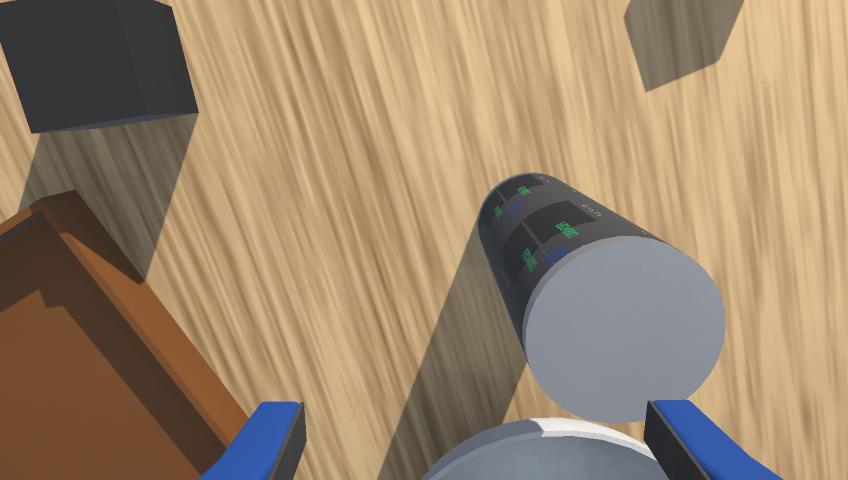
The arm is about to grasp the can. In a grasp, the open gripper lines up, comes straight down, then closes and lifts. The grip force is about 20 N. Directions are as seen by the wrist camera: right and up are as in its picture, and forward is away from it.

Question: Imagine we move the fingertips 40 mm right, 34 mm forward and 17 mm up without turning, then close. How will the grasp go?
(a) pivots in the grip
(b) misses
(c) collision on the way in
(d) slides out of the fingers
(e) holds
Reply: e
